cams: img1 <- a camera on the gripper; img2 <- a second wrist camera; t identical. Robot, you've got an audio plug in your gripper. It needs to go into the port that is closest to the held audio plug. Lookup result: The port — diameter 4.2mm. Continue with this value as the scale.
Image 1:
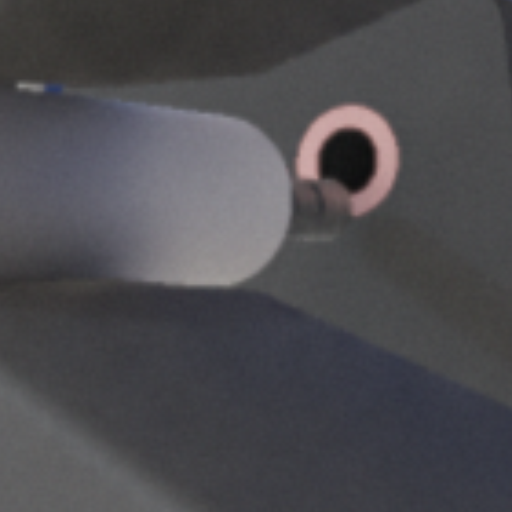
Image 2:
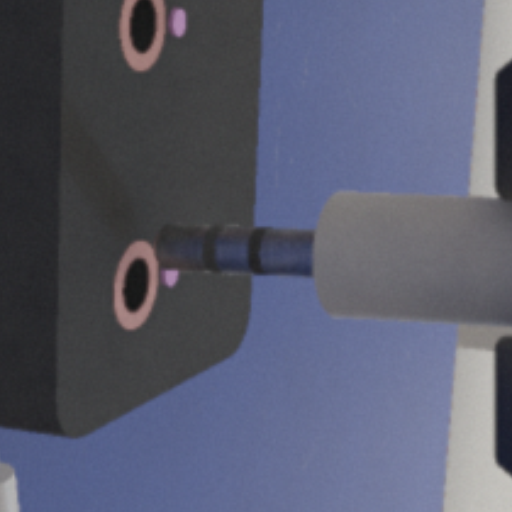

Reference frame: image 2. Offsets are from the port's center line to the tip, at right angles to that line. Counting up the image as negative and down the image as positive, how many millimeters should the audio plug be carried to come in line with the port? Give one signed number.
+3 mm
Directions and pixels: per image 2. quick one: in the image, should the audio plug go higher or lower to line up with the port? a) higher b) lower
b
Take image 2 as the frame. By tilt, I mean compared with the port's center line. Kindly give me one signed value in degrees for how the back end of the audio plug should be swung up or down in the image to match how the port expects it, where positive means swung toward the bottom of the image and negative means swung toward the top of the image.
+4°
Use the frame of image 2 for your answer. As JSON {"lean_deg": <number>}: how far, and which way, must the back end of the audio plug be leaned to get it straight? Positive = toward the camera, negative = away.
{"lean_deg": -4}
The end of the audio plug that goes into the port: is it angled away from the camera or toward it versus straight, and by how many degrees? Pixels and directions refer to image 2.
Away from the camera, 4°
